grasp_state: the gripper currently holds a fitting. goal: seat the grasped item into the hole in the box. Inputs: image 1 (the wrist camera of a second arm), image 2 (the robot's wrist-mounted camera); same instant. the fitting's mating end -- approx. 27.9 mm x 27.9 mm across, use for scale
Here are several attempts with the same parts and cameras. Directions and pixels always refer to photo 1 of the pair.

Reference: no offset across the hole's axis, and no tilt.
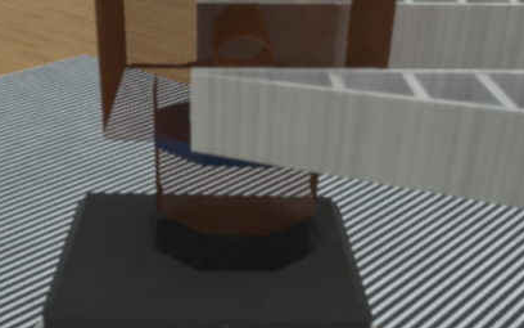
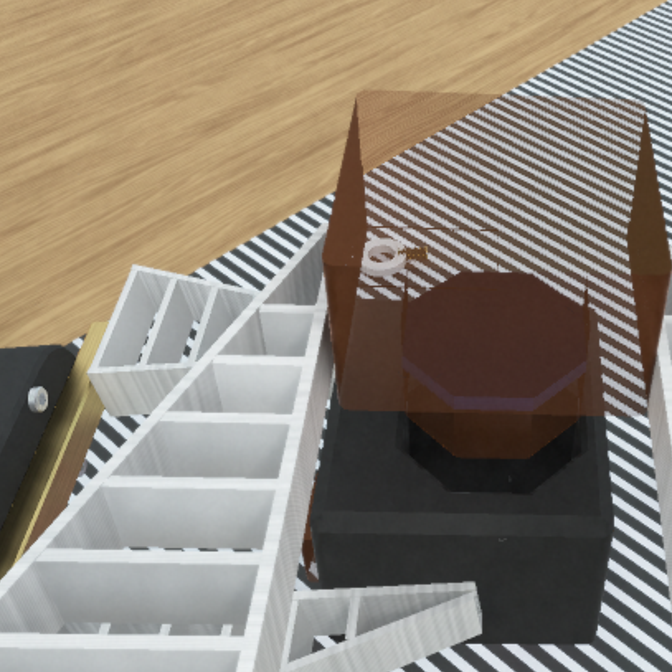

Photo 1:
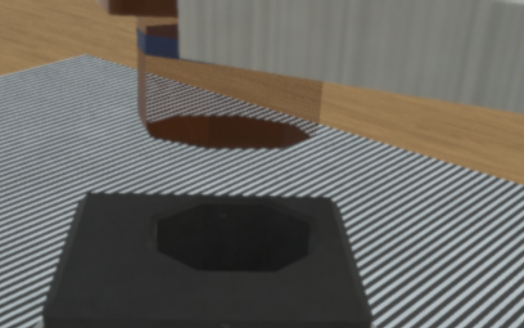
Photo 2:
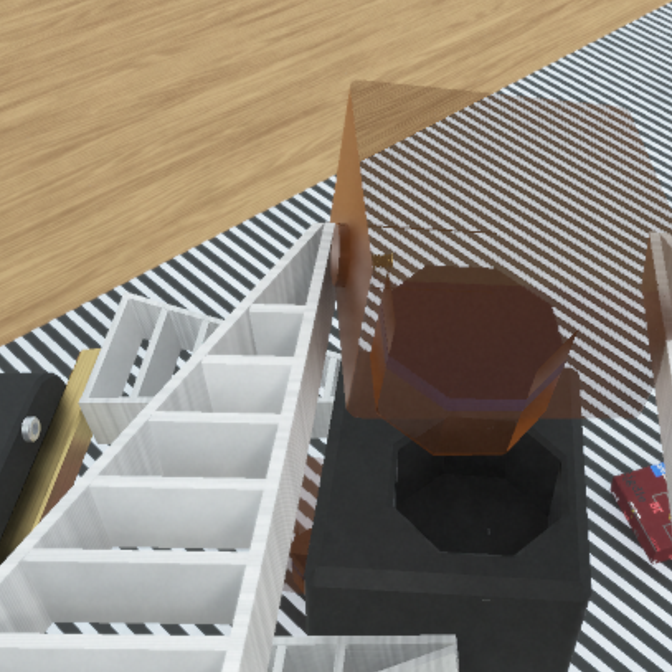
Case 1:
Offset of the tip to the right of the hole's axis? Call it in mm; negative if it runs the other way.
-1.8
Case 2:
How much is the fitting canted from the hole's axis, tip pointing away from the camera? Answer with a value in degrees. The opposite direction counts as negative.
-7
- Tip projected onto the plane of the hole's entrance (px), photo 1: (224, 245)

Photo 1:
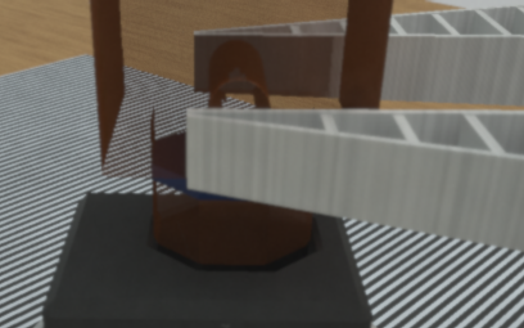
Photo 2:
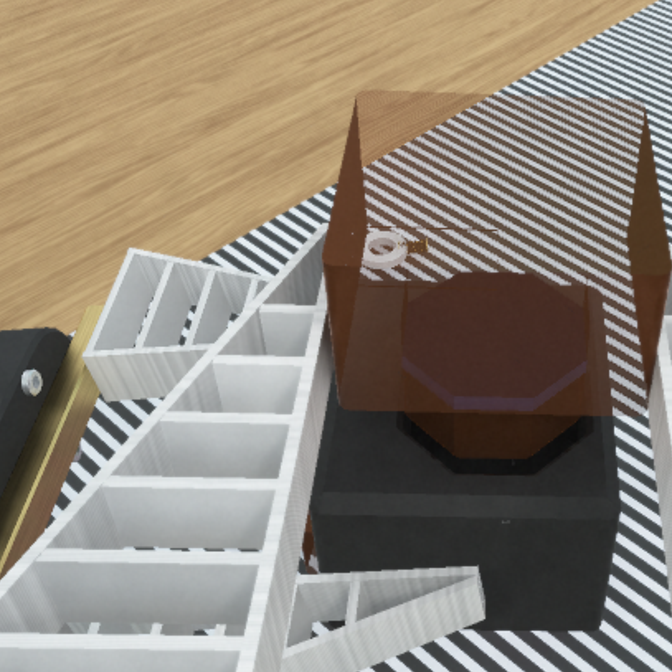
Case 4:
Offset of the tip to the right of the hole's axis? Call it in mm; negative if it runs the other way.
-0.6
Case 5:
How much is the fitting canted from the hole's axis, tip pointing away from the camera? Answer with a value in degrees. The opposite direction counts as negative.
0
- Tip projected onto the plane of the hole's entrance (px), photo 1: (231, 232)

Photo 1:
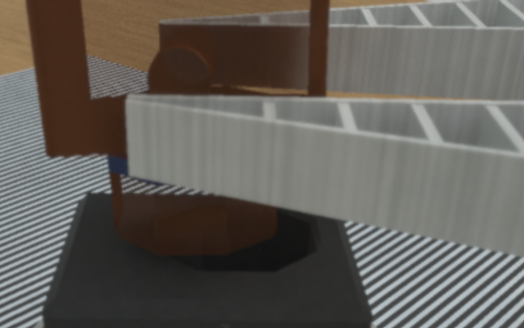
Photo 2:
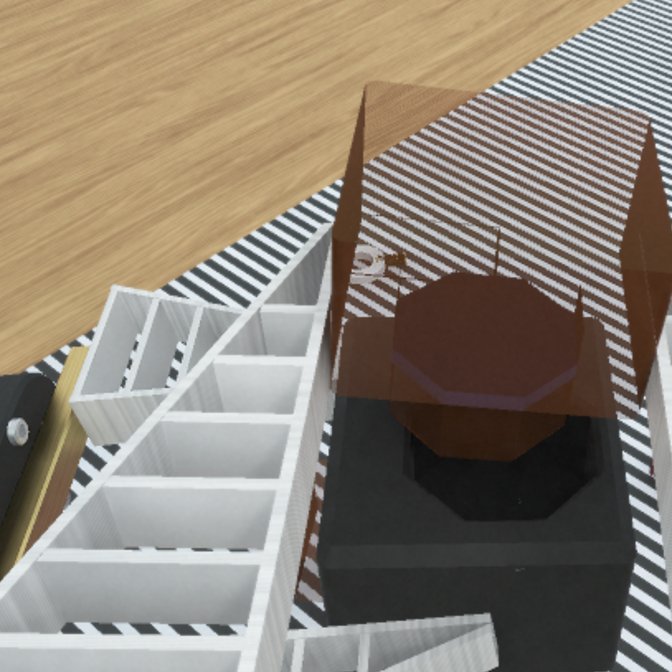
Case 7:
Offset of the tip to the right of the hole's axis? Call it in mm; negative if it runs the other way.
-6.7
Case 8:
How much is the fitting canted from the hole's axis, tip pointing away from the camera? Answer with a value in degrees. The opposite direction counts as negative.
-5
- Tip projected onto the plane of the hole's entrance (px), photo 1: (197, 240)
